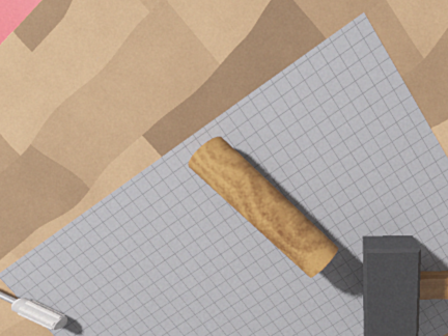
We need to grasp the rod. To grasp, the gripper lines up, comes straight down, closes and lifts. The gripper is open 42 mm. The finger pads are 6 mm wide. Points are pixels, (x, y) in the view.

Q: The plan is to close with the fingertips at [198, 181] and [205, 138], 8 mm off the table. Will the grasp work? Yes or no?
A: No
